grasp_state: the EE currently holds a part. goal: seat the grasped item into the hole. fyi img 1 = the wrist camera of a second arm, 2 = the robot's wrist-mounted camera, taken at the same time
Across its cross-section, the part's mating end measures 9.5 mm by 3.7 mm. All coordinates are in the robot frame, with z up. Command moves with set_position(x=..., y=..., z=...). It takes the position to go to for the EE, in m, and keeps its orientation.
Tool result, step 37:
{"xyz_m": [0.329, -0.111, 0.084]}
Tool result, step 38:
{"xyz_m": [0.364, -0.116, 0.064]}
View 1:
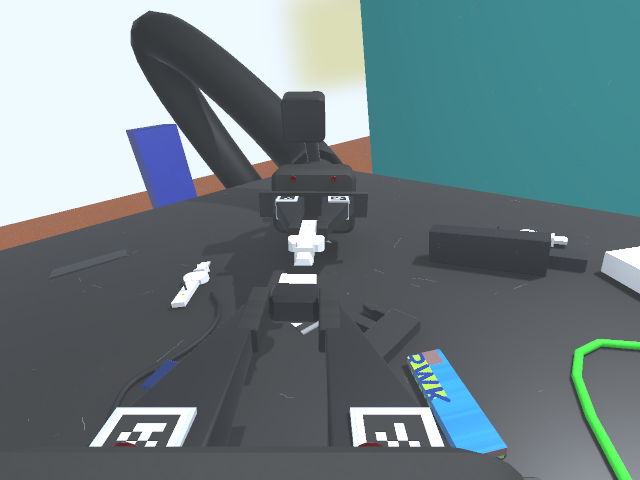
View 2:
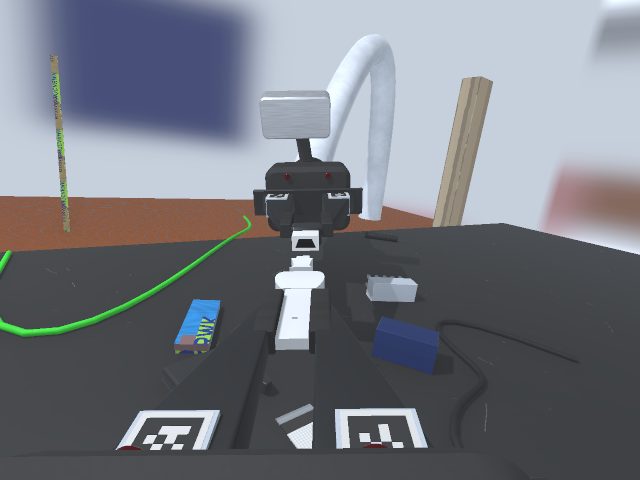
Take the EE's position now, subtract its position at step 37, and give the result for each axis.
[0.035, -0.005, -0.020]
